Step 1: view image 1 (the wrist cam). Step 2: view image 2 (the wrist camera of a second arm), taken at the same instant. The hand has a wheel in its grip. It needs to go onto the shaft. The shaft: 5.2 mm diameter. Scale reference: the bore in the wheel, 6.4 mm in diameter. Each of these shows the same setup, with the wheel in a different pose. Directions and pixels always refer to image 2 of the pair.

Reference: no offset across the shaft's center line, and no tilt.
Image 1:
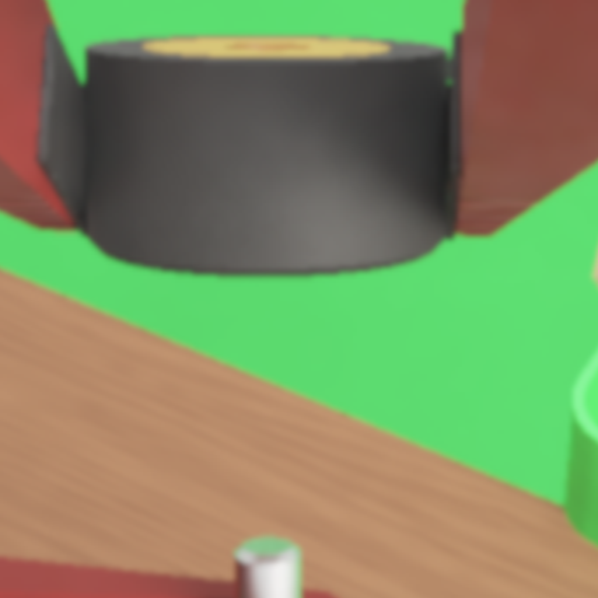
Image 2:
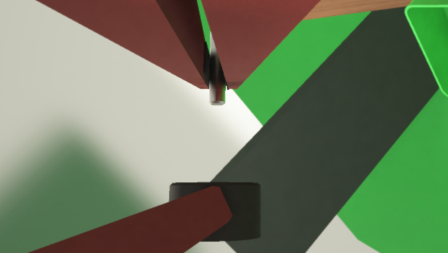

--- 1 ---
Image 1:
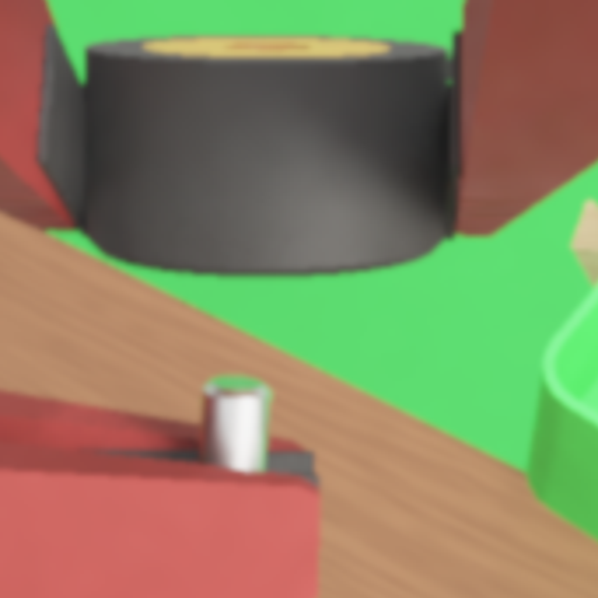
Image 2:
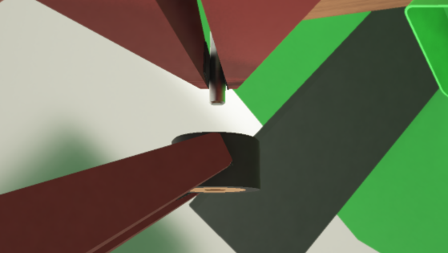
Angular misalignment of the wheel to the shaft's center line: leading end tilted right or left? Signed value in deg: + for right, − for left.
0
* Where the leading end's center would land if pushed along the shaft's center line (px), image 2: (216, 105)
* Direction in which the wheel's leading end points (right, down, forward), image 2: [-0.01, -0.95, 0.31]

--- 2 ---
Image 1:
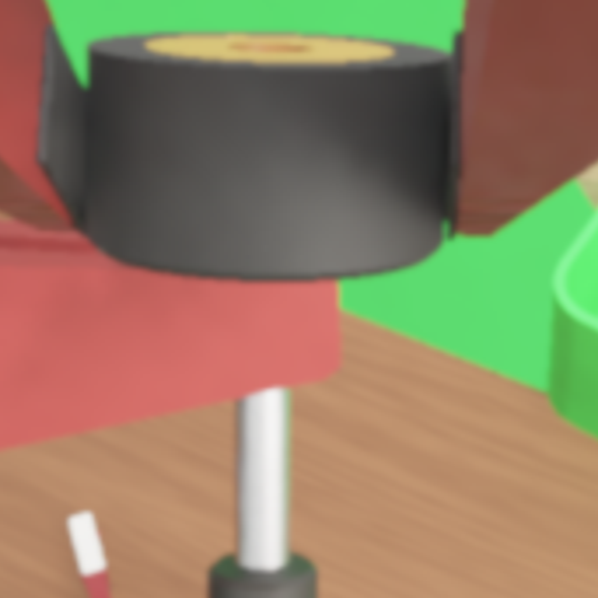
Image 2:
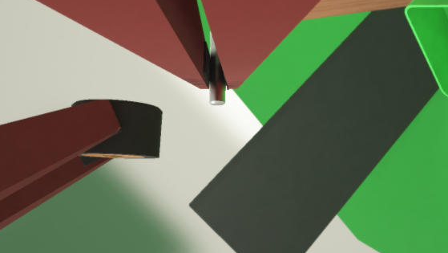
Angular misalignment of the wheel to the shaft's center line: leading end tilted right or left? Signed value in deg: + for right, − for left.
+1
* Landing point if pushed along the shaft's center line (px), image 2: (118, 104)
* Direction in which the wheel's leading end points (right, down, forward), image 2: [0.02, -0.97, 0.22]

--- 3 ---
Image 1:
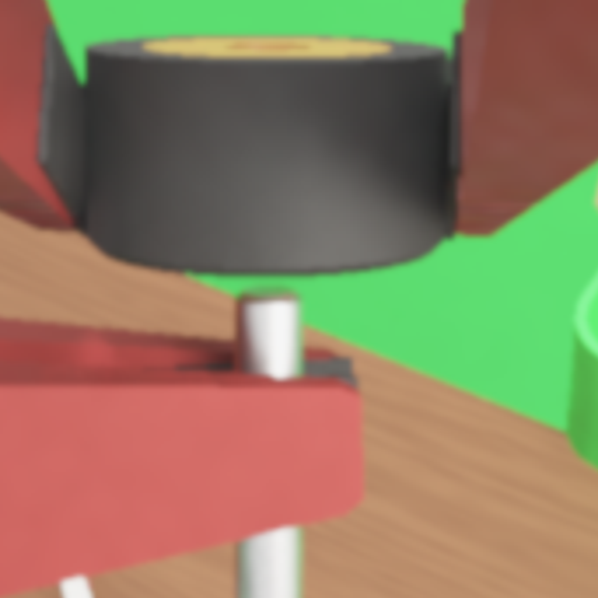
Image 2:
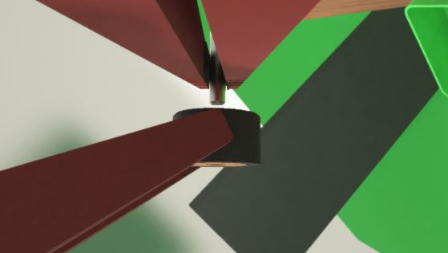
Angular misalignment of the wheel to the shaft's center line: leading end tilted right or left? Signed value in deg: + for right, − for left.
0
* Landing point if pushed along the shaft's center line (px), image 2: (217, 104)
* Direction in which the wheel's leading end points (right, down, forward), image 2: [0.00, -0.97, 0.24]
